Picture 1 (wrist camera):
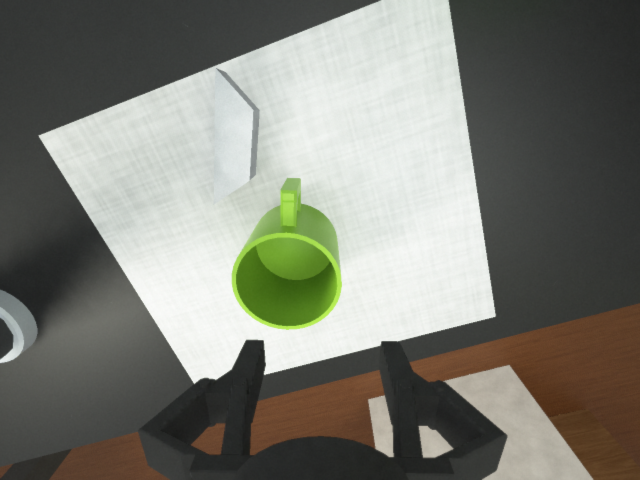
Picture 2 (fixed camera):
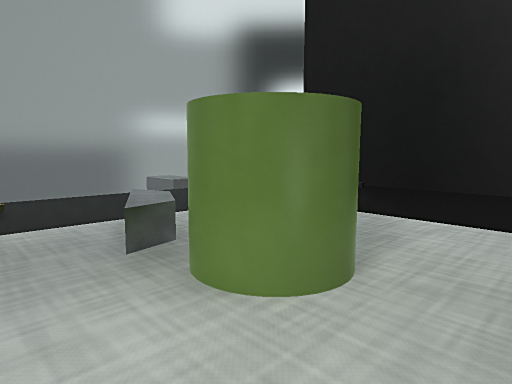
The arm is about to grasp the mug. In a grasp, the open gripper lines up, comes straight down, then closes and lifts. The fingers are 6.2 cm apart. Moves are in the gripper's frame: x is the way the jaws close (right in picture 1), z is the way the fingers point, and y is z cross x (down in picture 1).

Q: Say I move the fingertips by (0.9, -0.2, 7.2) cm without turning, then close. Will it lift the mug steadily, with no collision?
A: No

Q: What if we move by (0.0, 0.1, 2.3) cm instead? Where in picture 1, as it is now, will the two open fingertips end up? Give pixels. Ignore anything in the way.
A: (271, 327) and (373, 328)
